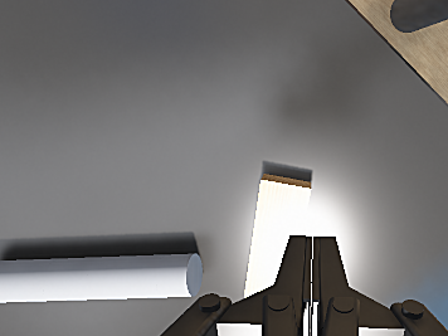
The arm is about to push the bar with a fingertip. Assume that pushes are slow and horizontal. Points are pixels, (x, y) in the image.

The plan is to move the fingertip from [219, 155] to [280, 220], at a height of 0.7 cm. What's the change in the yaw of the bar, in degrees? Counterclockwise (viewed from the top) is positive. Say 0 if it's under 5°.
-26
